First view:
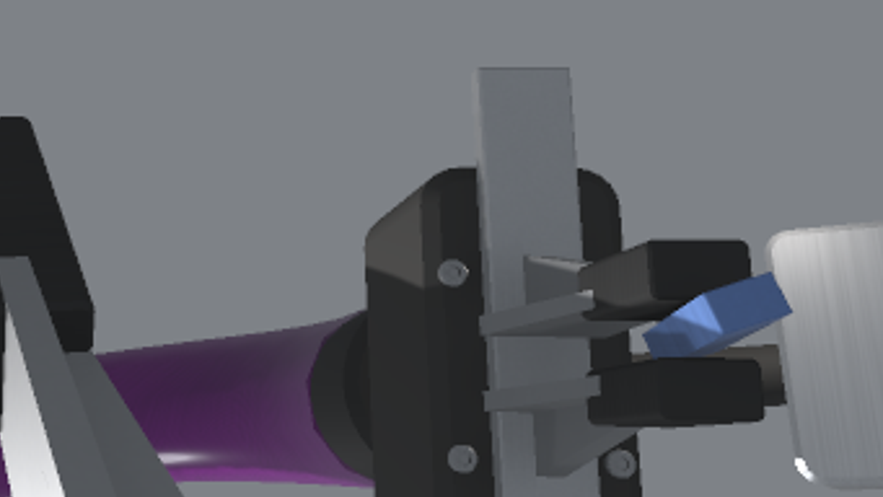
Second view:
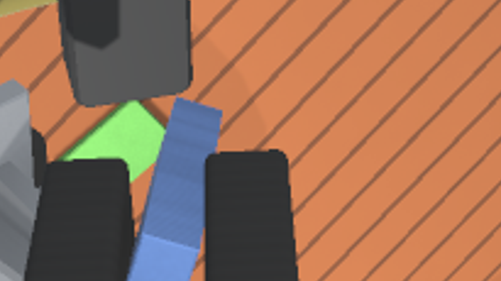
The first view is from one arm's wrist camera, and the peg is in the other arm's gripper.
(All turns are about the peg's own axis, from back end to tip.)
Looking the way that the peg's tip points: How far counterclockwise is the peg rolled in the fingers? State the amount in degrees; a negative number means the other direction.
-20
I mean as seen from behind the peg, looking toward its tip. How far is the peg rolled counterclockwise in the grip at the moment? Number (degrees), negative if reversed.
-20
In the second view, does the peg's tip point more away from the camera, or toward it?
away
